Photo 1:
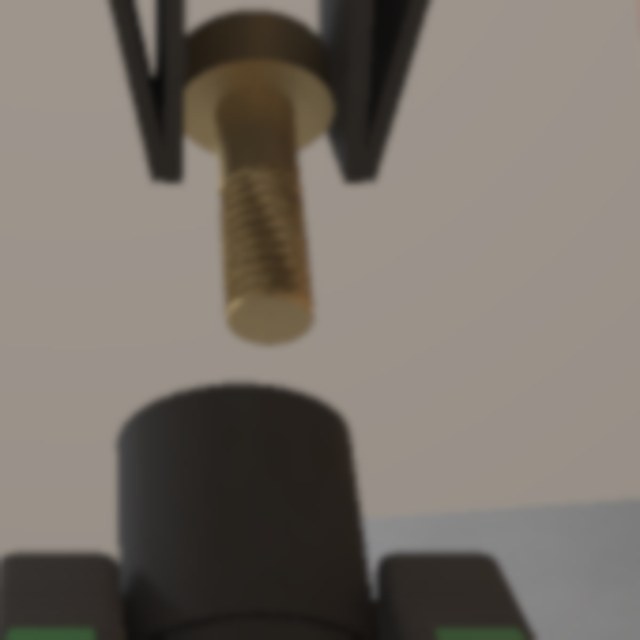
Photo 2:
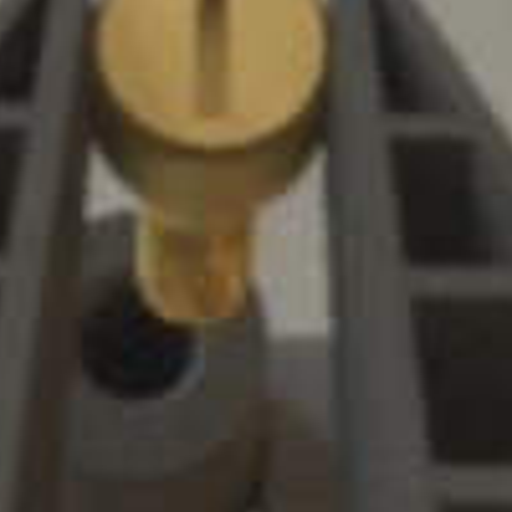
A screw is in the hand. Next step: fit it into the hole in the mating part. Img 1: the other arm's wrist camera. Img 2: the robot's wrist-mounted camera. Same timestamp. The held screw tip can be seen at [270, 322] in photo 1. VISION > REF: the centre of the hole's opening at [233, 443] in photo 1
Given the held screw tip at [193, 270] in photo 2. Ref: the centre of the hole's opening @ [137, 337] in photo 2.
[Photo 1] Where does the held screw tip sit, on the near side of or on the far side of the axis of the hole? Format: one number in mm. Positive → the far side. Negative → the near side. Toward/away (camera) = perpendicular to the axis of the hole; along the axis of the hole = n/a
0.6
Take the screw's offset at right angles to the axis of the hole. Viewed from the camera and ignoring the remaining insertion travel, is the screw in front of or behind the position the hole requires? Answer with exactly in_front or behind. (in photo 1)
behind
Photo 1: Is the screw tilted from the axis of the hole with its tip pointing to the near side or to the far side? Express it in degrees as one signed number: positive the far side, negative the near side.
-2
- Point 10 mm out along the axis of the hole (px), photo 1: [224, 330]
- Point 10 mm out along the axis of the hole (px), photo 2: [135, 277]
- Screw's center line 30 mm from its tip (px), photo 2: [211, 41]
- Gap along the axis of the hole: 10.9 mm
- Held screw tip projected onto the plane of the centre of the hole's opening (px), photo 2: [193, 336]
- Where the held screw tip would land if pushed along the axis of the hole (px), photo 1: [282, 444]
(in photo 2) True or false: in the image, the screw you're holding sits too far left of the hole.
False
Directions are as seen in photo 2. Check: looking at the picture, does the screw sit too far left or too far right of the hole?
Too far right
